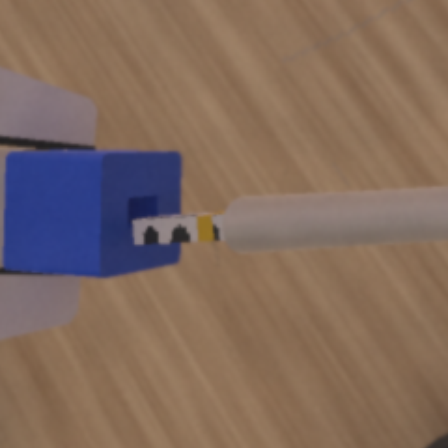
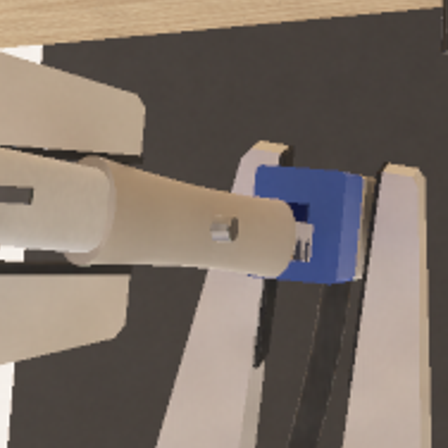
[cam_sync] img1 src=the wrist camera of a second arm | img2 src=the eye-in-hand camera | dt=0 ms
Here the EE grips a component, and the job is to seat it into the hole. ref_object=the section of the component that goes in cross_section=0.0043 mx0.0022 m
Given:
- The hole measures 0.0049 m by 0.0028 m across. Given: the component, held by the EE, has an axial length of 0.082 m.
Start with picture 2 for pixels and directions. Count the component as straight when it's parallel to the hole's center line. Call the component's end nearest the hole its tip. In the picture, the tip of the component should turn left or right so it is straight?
left
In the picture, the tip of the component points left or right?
right
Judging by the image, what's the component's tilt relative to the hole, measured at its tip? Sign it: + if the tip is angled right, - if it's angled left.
5°
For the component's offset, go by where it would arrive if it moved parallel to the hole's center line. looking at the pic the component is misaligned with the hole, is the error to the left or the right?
to the right
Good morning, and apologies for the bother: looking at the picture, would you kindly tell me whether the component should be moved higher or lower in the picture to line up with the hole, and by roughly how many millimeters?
Higher, by 2.2 mm
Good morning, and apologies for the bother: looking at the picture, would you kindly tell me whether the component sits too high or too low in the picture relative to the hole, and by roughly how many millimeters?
Too low, by 2.2 mm
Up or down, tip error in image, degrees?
Down 3°
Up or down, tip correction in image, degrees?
Up 3°
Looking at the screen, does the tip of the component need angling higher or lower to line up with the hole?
Higher
